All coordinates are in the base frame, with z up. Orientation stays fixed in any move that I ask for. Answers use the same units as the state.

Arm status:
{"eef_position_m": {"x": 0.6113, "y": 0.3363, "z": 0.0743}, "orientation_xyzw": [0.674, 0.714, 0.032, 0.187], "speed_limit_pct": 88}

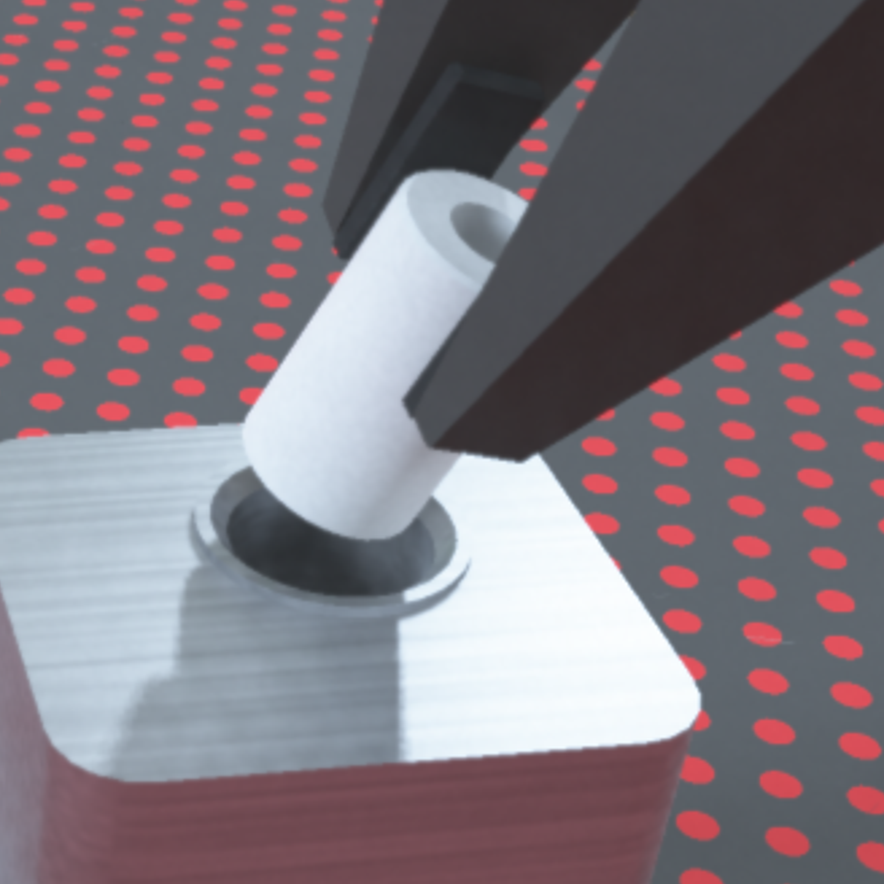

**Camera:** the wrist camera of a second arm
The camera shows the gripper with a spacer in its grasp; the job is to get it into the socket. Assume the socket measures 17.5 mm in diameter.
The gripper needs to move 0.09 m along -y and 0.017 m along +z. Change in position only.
{"x": 0.0000, "y": -0.0900, "z": 0.0170}
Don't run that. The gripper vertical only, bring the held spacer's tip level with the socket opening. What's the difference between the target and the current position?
{"x": 0.0000, "y": 0.0000, "z": -0.0051}
